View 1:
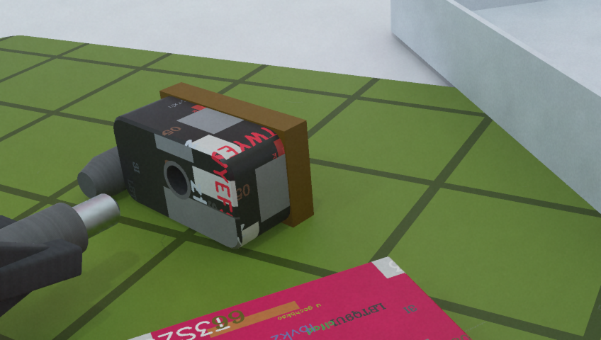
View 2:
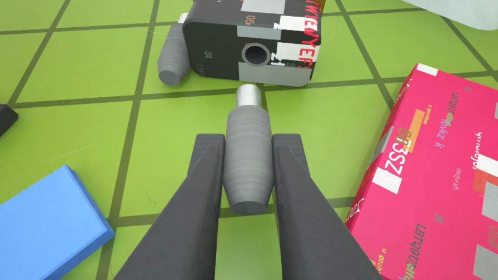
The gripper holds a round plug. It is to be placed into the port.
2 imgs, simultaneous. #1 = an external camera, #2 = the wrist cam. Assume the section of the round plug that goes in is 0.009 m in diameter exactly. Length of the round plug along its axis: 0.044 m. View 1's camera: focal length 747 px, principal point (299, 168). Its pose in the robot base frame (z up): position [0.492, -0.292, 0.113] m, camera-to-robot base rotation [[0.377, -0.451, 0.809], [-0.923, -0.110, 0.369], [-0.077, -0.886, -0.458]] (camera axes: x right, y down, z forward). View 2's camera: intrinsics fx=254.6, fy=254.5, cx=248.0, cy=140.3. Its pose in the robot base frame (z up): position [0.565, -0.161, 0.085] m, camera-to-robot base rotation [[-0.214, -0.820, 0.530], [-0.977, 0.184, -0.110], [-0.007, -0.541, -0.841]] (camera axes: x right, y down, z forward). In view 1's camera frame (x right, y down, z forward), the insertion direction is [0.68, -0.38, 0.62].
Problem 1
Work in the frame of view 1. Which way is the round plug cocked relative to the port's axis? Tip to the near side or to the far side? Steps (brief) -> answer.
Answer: Tip at (111, 207)
20 mm back along its center line: (49, 238)
If it were straight, that would be at (43, 241)
The difference has a component of 5.1 px to the near side
At about 1.45 px/mm, that's 5.1 / 1.45 = 3.5 mm
Its back end leans asin(3.5 / 20) = 10° that way, so its tip points to the far side
=> Far side

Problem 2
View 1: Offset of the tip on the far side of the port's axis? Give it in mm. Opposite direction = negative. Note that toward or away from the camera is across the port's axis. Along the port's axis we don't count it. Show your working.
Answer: View 1: tip at (111, 207), port at (177, 180)
View 2: tip at (248, 91), port at (255, 55)
Let g be the gap along the axis, d the offset away from view 1's camera, and s the offset downward in view 1
s ≈ -1.2 mm
In view 1 it looks 18.4 mm out along the axis: 0.87 g + 0.5 d = 18.4
In view 2 it looks 0.0 mm across the axis (right is positive): -0.77 d + 0.64 s = 0.0
Solving: g = 21.7 mm, d = -1.0 mm
=> -1.0

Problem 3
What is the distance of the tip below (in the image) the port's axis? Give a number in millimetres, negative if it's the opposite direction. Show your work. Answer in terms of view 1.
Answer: Tip at (111, 207), port at (177, 180)
Gap along the axis ≈ 21.8 mm
Pushed straight in, it lands at (176, 175)
Its miss has a component of 4.3 px toward the top of the picture
Scale that way ≈ 3.55 px/mm
Offset = 4.3 / 3.55 = 1.2 mm
=> -1.2

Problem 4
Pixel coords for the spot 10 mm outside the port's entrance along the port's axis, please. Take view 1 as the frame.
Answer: (148, 194)

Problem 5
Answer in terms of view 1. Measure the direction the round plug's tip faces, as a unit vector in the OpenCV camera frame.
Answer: [0.57, -0.33, 0.75]

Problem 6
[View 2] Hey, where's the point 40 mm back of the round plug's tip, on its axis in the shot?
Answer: (248, 193)

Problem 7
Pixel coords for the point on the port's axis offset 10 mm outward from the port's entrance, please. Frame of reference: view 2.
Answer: (252, 72)

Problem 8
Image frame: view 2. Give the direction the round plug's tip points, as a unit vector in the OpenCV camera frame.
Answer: [0.00, -0.79, 0.62]

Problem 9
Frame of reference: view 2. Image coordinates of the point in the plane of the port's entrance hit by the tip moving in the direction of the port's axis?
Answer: (256, 52)
